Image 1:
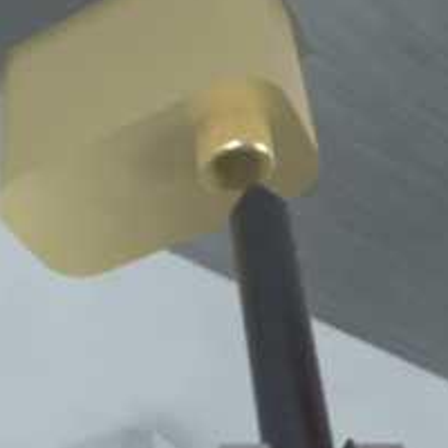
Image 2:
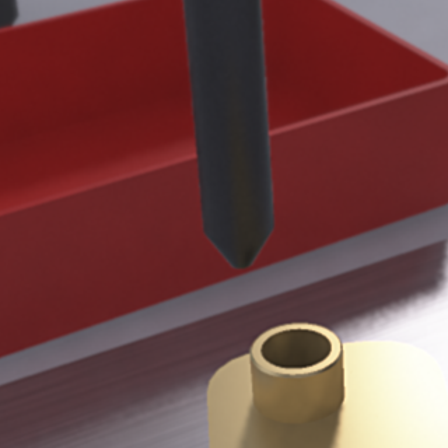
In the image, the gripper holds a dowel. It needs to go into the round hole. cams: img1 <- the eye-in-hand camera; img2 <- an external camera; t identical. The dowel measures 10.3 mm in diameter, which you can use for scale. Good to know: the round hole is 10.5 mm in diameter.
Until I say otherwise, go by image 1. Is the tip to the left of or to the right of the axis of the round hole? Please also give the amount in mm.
2.5 mm right
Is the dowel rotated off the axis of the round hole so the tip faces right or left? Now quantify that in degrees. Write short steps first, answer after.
Tip at (254, 188)
30 mm back along its center line: (278, 332)
If it were straight, that would be at (278, 332)
The difference has a component of 0.0 px right
At about 6.59 px/mm, that's 0.0 / 6.59 = 0.0 mm
Its rear end leans asin(0.0 / 30) = 0° that way
=> 0°
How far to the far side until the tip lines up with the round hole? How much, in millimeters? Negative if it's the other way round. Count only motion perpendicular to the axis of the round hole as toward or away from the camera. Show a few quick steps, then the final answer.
Image 1: tip at (254, 188), round hole at (237, 170)
Image 2: tip at (241, 263), round hole at (296, 348)
Let g be the gap along the axis, d the offset away from image 1's camera, and s the offset to the right in image 1
s ≈ 2.5 mm
In image 1 it looks 3.5 mm out along the axis: 0.73 g + 0.69 d - 0.01 s = 3.5
In image 2 it looks -7.3 mm across the axis (right is positive): 0.97 d + 0.24 s = -7.3
Solving: g = 12.5 mm, d = -8.1 mm
=> +8.1
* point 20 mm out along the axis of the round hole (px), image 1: (250, 254)
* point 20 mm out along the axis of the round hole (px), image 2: (289, 230)
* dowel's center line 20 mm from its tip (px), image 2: (232, 140)
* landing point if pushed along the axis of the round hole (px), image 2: (246, 334)
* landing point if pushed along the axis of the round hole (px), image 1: (246, 136)
